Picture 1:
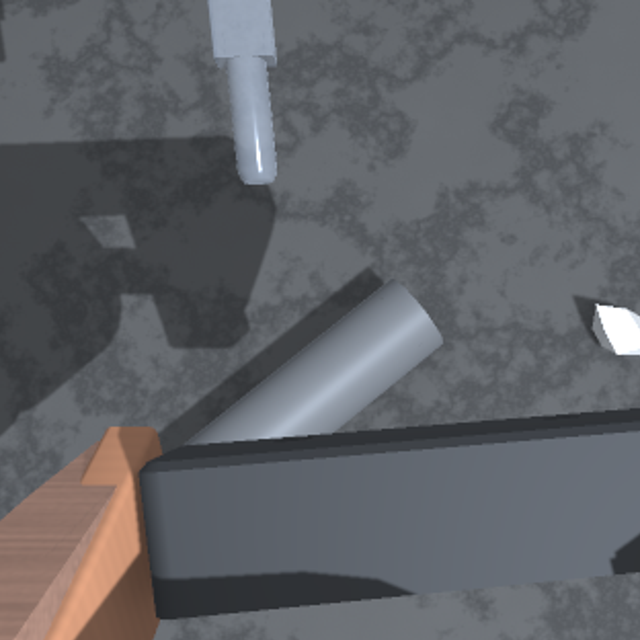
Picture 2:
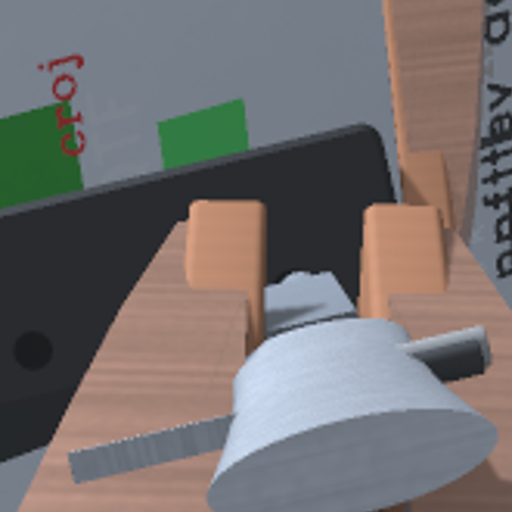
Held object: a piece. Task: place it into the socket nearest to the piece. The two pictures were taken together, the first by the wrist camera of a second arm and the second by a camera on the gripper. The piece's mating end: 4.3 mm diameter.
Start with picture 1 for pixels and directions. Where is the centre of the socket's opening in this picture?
(293, 439)
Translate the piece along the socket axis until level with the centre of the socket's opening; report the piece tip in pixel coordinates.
(285, 441)
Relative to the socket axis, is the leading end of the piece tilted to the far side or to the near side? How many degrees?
Near side, 0.1°
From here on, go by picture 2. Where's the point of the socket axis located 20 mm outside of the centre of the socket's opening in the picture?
(294, 302)
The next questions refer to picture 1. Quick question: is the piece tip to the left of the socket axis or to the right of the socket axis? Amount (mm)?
Left, 0.9 mm
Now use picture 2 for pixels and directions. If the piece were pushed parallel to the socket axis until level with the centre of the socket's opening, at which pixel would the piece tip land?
(295, 275)
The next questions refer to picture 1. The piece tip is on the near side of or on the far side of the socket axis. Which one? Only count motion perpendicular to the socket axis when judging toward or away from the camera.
Near side
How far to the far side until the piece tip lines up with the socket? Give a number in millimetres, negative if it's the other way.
1.5
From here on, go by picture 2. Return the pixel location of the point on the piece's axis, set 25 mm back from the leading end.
(306, 313)
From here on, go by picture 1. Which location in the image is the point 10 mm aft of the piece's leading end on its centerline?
(248, 88)
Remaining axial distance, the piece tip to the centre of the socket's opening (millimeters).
29.1 mm
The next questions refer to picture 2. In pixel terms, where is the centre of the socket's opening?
(292, 289)
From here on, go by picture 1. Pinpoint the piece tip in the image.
(258, 182)
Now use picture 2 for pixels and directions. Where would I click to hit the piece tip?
(300, 292)
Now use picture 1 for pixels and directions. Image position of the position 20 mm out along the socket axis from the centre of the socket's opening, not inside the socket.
(275, 265)
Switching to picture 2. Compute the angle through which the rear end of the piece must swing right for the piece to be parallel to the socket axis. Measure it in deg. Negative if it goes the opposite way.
-0.1
